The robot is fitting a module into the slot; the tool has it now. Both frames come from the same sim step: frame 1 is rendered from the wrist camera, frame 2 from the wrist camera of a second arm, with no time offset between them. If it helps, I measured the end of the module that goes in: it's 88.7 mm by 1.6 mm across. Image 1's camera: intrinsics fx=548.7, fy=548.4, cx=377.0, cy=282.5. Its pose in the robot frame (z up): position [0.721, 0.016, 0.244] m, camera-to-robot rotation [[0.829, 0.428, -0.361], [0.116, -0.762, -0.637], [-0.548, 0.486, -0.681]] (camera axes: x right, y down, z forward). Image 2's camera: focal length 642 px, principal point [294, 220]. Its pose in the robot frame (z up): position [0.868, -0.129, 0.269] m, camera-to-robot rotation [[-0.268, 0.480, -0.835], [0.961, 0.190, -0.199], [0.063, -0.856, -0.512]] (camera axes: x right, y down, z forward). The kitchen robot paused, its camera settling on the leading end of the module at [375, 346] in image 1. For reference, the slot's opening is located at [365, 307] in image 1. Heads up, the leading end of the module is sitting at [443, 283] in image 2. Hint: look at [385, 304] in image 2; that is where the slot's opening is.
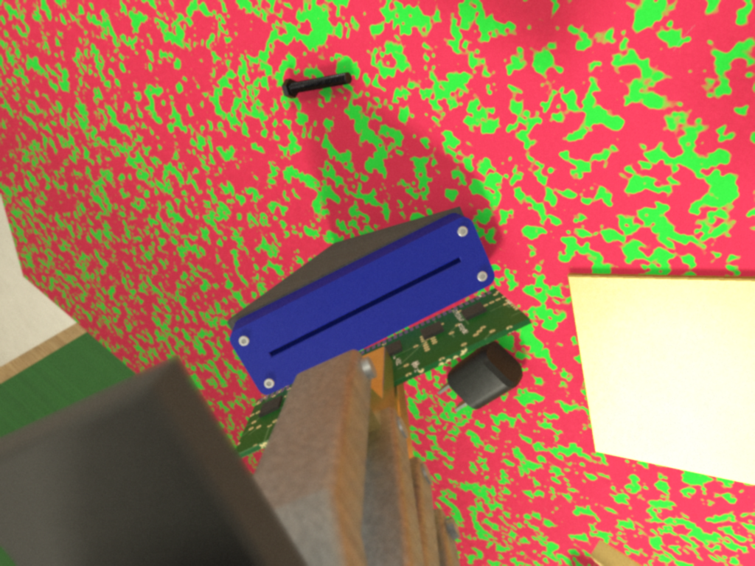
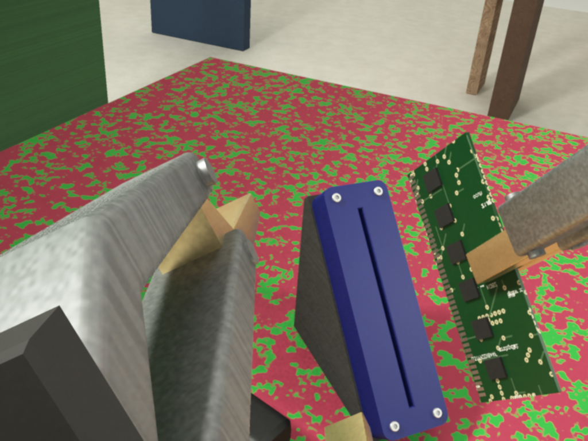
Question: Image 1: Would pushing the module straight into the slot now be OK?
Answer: Not yet. Tilt the module's tail end 5 deg right and 4 deg farther from the camera, pivoting on its leading end. Move the module 1.9 mm right and 0.7 mm farther from the camera. Then slide it straight in.
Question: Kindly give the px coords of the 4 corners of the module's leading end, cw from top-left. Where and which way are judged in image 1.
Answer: [263, 397], [488, 290], [490, 294], [265, 401]
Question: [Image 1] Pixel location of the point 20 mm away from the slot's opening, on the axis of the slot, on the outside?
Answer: [371, 321]
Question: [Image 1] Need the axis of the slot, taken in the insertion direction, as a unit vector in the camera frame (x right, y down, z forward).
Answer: [-0.13, -0.24, 0.96]
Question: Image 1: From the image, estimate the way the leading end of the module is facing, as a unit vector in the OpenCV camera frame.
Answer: [-0.03, -0.20, 0.98]
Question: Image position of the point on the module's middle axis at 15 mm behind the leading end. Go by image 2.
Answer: [468, 273]
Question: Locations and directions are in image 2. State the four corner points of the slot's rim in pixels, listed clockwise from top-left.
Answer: [359, 212], [363, 211], [413, 402], [408, 403]
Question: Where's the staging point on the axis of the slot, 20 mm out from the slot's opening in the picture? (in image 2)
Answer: [407, 298]
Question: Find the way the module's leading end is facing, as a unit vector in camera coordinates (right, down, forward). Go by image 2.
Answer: [-0.38, 0.33, 0.87]
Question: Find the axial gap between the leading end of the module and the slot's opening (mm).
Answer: 47.4 mm
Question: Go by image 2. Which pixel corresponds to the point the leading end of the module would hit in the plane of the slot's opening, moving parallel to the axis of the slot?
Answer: [386, 300]
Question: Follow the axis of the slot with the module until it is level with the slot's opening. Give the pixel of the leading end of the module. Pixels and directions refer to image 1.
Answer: [360, 307]
